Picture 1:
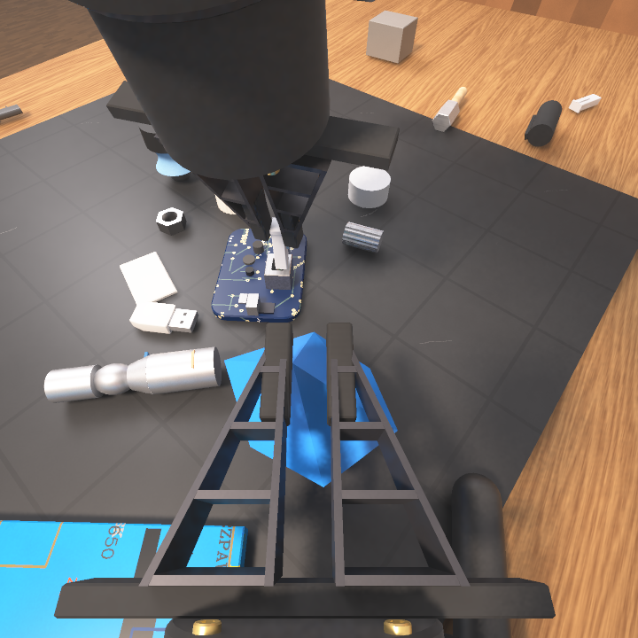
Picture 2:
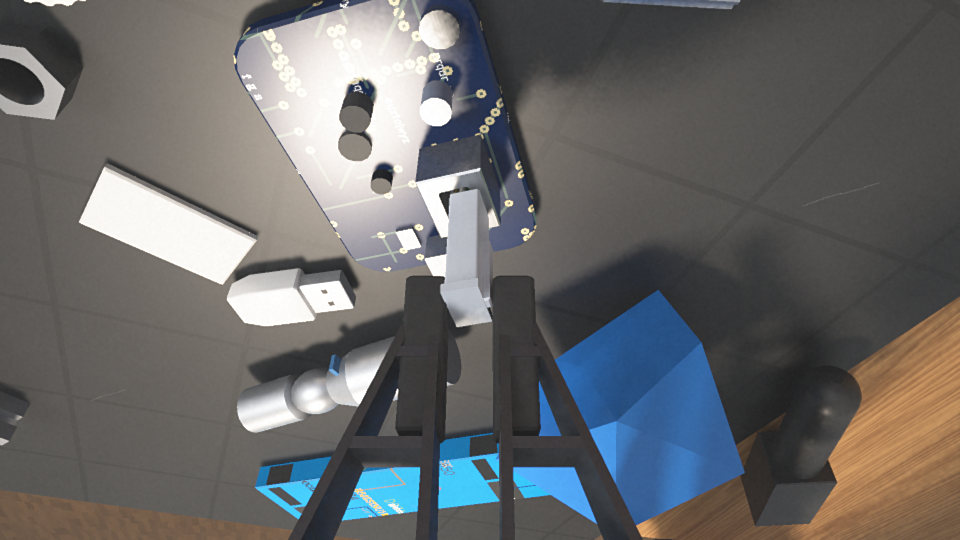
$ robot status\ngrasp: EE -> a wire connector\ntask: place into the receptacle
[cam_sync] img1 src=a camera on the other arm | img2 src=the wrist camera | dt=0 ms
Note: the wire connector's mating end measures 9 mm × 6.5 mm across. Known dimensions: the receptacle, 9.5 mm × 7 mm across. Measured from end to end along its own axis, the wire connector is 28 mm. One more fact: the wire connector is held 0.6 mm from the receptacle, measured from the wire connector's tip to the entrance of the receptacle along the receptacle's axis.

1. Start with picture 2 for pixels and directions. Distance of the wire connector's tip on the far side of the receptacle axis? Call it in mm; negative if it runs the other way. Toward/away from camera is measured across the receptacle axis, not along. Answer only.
-0.6

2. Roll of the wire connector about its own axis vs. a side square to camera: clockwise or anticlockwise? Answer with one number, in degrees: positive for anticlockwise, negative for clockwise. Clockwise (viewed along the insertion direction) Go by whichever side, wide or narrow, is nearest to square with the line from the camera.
17

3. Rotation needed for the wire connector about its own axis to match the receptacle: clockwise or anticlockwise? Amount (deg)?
Anticlockwise, 1 degree

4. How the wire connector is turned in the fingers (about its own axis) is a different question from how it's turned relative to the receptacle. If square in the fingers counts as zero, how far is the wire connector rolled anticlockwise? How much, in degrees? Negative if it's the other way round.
15
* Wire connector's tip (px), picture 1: [282, 263]
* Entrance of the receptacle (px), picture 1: [278, 264]
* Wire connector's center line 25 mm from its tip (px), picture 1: [278, 229]
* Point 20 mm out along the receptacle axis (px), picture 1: [275, 237]
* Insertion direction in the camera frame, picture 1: [0.00, 0.58, 0.82]
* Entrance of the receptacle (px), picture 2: [459, 205]
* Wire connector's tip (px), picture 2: [469, 206]
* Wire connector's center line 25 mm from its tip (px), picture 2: [467, 294]
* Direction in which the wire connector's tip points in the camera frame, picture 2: [0.00, -0.73, 0.68]
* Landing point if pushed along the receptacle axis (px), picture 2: [469, 204]
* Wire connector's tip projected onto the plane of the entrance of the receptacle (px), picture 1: [282, 264]
